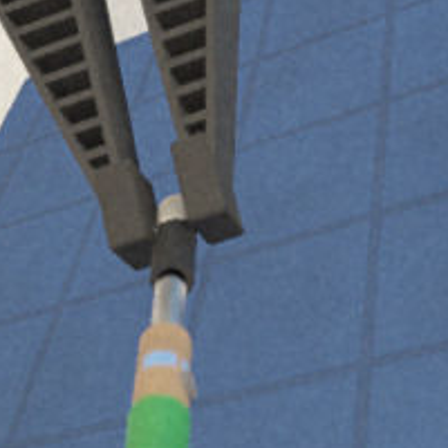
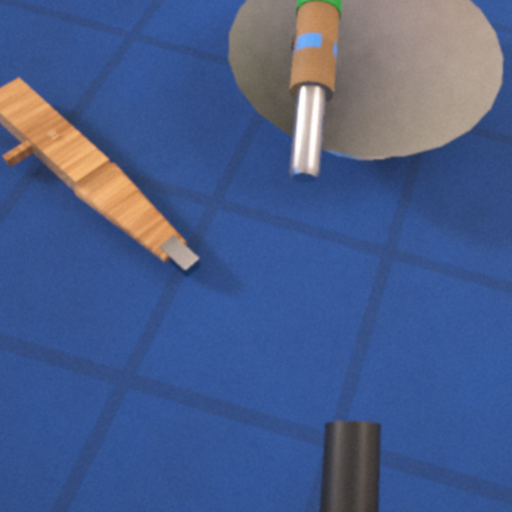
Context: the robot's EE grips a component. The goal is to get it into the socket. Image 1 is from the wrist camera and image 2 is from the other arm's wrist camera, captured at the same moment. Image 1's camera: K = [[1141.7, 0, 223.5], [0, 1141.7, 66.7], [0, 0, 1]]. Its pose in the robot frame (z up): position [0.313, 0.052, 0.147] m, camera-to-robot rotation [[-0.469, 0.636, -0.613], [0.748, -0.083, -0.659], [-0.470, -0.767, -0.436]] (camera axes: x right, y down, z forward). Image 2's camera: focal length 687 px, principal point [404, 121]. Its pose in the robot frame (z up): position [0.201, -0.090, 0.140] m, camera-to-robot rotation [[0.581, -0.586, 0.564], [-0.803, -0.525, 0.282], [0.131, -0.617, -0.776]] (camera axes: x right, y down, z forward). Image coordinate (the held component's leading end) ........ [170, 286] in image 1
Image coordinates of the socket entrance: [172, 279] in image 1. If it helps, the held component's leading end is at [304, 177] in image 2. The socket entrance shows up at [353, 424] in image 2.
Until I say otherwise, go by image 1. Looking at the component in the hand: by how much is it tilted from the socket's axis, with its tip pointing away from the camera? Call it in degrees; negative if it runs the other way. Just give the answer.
0.0
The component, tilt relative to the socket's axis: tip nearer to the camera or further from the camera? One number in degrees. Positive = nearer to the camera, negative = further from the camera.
0.0
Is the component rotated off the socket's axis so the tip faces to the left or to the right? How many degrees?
0.3 degrees left
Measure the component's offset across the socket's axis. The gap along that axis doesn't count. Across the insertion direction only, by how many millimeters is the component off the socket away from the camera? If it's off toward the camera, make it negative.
-16.3 mm
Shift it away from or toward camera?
Away
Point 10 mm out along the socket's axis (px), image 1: [169, 313]
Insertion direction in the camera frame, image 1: [0.00, -0.35, 0.94]
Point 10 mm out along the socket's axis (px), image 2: [356, 346]
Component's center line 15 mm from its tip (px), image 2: [312, 84]
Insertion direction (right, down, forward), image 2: [-0.01, 0.87, -0.50]
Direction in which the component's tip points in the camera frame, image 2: [-0.01, 0.86, -0.50]
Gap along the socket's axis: 29.0 mm
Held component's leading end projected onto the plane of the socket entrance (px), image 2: [282, 408]
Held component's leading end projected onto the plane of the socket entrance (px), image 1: [179, 189]
